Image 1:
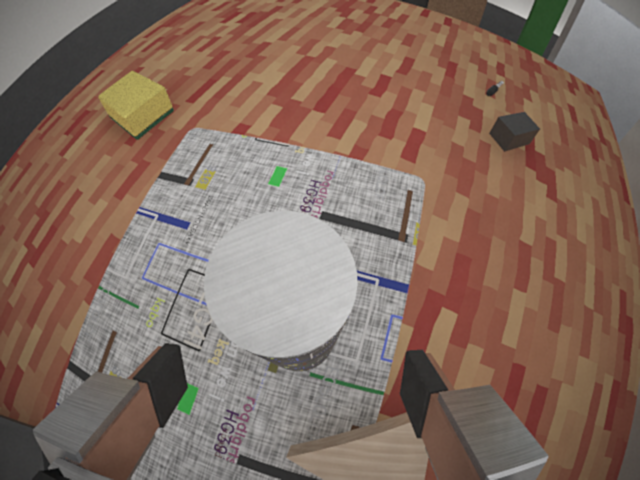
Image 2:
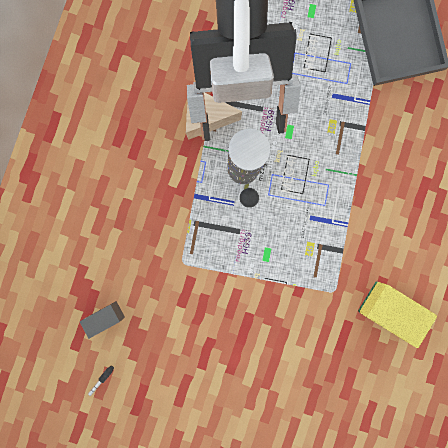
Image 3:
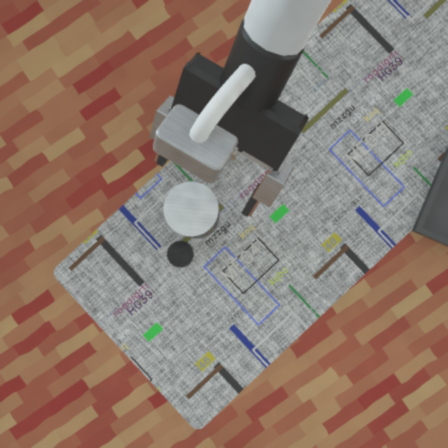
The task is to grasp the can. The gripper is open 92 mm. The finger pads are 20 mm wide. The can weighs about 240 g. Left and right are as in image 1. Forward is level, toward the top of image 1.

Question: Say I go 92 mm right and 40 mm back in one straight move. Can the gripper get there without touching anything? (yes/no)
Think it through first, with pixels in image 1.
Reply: Path of the gripper's tip: [290, 375] to [500, 445]
Height above the table: 103 mm to 103 mm
Nothing is in the way.
Answer: yes
